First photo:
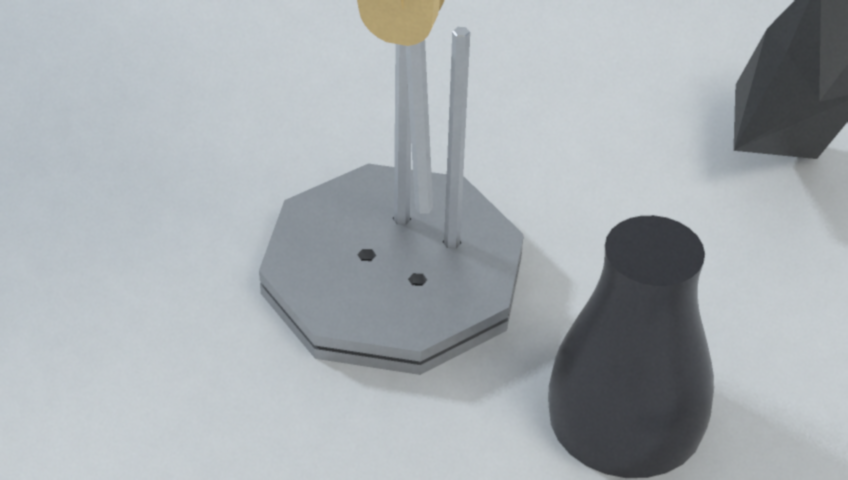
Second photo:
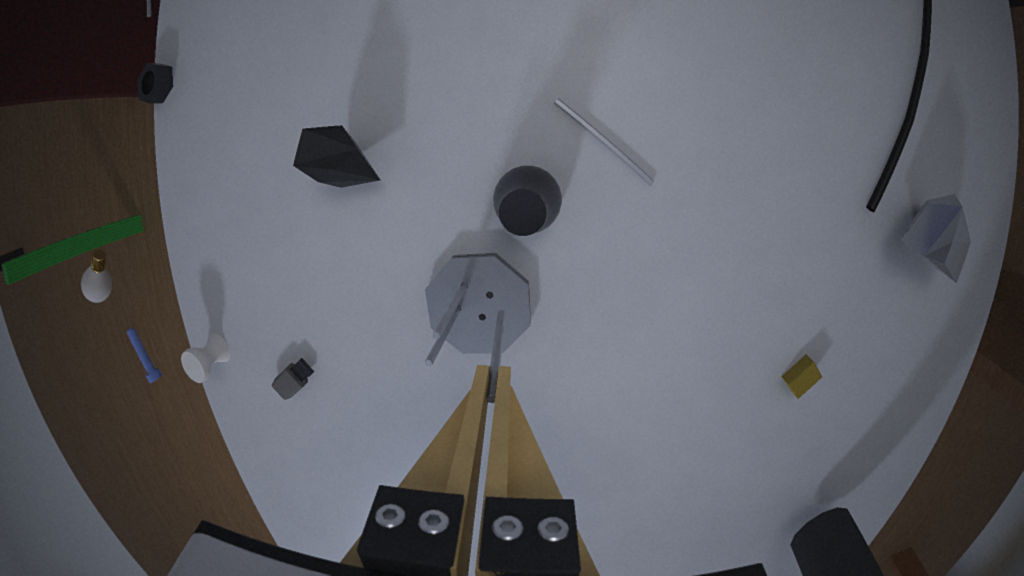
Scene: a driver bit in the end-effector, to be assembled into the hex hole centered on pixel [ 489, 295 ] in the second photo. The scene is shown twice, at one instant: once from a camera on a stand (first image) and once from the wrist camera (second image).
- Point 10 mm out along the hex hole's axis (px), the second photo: (486, 302)
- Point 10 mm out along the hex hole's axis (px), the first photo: (418, 245)
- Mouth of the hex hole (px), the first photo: (417, 279)
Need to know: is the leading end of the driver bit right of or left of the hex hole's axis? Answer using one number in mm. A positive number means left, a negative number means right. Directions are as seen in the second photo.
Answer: -8
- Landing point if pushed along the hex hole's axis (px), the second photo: (508, 289)
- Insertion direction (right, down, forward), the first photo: [-0.02, 0.71, 0.70]
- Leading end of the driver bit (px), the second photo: (501, 312)
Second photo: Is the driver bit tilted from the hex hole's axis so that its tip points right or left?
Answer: Left
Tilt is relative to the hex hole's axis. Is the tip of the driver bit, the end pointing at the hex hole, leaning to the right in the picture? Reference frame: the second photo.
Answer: No
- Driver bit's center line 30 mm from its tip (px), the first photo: (417, 89)
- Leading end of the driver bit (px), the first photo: (424, 208)
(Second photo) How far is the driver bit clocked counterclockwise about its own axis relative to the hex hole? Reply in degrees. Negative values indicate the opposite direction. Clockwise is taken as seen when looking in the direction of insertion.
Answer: +5
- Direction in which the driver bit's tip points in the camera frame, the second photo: [0.03, -0.38, 0.93]
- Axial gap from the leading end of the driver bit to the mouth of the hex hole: 29 mm
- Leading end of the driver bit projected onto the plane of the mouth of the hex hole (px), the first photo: (421, 314)
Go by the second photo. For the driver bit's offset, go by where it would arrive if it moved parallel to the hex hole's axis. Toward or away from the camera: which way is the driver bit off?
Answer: Toward the camera
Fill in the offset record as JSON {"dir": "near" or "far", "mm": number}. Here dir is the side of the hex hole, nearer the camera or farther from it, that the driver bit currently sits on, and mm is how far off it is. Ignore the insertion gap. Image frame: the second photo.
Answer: {"dir": "near", "mm": 6}
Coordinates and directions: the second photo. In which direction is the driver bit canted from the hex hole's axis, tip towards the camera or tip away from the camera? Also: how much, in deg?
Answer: Towards, 1 deg
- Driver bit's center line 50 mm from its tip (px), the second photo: (493, 380)
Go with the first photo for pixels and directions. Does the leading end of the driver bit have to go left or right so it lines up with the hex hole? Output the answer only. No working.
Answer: Left
